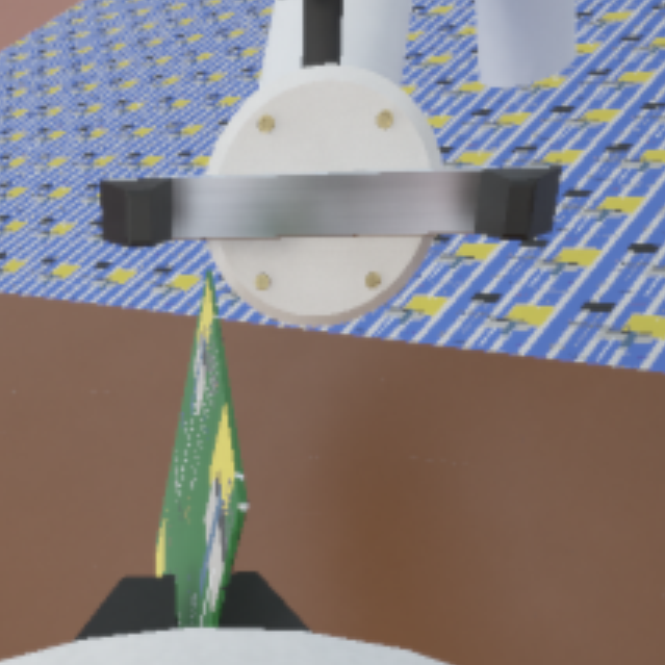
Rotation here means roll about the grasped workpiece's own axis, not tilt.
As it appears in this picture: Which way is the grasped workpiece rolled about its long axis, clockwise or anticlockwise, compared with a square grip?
Clockwise
